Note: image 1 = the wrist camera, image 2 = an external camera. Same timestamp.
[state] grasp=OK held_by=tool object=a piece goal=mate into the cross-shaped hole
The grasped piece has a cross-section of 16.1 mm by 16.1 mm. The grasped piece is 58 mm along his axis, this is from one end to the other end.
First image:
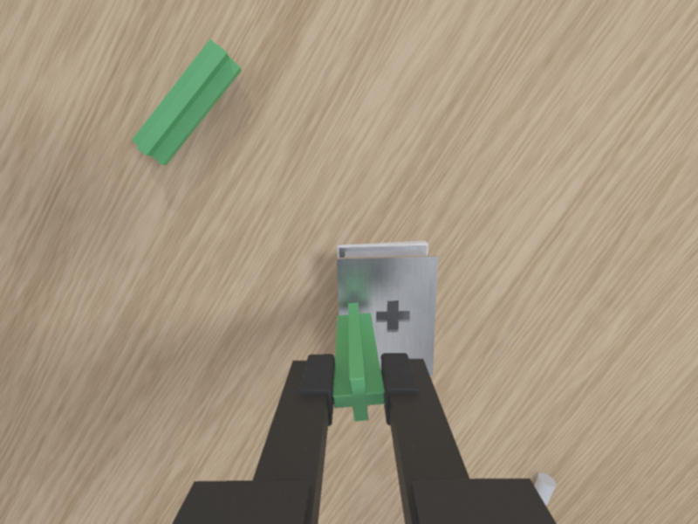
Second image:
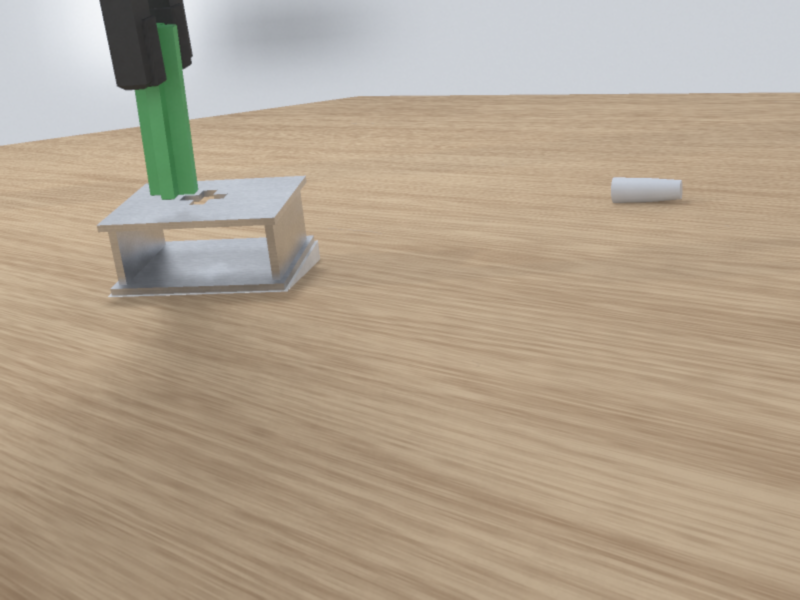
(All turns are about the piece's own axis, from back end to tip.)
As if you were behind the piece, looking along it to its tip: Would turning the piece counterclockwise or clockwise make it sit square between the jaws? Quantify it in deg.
clockwise, 3.8 deg

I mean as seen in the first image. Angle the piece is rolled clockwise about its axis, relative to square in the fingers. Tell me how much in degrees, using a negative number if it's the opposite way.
-3.8

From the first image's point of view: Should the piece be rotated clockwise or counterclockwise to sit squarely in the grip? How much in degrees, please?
clockwise, 3.8 deg
